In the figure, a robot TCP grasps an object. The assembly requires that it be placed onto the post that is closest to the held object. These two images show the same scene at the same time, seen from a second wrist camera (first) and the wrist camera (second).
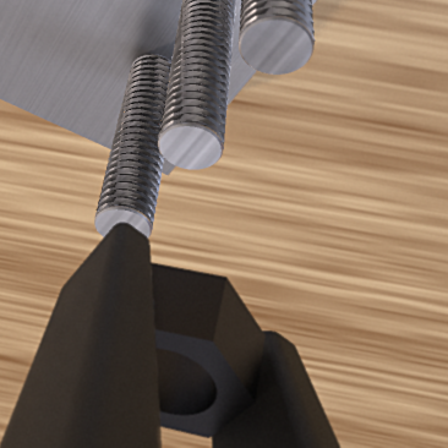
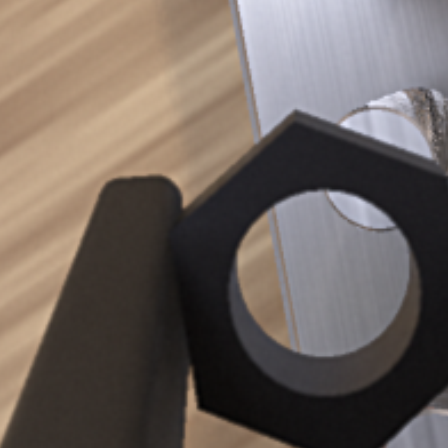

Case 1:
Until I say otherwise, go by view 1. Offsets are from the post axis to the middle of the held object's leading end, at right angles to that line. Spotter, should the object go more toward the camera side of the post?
No
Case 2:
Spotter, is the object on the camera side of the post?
Yes
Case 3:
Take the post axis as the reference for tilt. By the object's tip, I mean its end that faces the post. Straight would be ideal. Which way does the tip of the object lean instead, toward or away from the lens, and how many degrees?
Away from the lens, 7°
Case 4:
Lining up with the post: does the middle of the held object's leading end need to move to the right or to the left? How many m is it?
0.0018 m left
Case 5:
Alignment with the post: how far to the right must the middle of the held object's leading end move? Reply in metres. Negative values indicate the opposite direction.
-0.0018
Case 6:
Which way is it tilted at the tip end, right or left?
right
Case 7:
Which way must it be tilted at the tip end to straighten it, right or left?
left
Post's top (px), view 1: (190, 148)
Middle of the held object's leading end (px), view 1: (184, 316)
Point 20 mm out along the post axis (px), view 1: (174, 267)
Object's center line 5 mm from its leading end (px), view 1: (174, 353)
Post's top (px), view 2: (377, 168)
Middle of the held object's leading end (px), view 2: (323, 263)
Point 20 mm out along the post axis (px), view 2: (342, 196)
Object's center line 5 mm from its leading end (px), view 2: (324, 279)
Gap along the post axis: 0.0278 m
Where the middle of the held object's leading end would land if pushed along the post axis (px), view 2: (377, 208)
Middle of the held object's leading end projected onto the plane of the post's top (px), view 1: (204, 138)
